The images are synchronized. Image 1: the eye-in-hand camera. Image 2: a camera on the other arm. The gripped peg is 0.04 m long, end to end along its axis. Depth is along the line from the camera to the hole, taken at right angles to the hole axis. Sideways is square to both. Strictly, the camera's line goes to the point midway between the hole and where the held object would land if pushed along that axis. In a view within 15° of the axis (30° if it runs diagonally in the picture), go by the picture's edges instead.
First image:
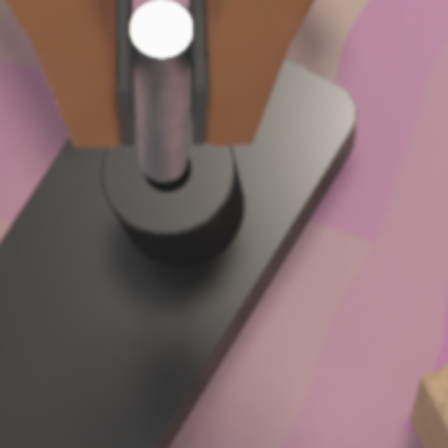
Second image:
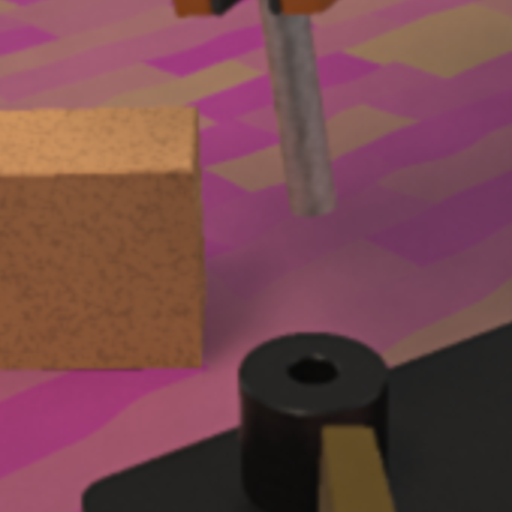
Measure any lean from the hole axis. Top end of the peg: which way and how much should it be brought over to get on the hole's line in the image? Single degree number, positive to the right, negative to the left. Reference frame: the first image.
-7.4°
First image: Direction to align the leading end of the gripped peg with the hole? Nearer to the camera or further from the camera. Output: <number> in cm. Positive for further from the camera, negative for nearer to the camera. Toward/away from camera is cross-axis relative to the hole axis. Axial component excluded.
0.7
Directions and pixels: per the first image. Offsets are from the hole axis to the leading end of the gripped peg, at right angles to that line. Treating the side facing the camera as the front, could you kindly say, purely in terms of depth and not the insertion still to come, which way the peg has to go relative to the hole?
Toward the back
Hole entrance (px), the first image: (167, 169)
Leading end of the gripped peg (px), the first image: (163, 159)
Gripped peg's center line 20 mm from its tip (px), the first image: (162, 102)
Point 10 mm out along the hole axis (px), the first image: (158, 146)
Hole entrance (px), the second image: (313, 369)
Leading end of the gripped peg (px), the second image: (313, 206)
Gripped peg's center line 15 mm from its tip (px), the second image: (298, 107)
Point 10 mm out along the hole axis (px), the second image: (312, 309)
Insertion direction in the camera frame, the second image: [0.05, 0.90, 0.44]
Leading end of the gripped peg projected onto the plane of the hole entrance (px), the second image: (314, 343)
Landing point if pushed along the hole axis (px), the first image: (184, 209)
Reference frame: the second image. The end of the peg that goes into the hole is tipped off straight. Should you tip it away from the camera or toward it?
away
